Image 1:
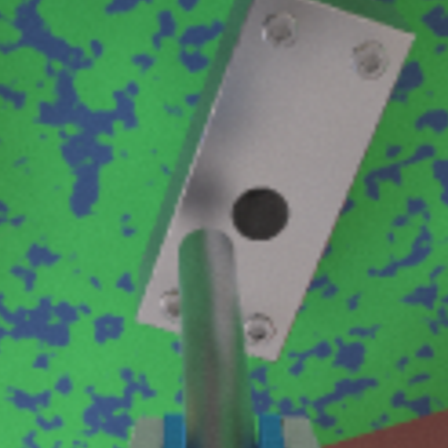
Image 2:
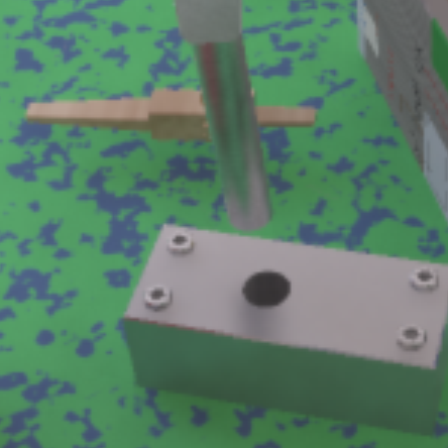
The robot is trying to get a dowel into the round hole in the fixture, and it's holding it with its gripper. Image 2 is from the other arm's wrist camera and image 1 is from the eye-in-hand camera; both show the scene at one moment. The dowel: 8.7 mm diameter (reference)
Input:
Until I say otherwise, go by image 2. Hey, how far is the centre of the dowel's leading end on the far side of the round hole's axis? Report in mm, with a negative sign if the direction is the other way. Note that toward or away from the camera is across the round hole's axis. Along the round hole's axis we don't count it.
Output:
8.9

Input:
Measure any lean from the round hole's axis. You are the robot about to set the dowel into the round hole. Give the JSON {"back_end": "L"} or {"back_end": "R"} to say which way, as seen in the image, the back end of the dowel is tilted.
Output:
{"back_end": "L"}
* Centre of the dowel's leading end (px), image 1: (206, 253)
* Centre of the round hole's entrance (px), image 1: (260, 214)
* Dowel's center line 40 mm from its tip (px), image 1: (217, 402)
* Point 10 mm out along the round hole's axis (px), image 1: (264, 239)
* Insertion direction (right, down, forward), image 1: [-0.01, -0.45, 0.89]
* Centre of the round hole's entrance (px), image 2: (266, 289)
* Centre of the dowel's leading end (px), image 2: (250, 214)
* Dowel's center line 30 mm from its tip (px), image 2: (227, 93)
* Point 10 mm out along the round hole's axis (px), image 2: (263, 253)
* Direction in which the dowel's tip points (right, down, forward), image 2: [0.12, 0.68, 0.72]
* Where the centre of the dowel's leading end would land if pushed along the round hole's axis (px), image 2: (255, 255)
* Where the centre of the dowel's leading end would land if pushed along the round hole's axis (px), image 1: (204, 224)
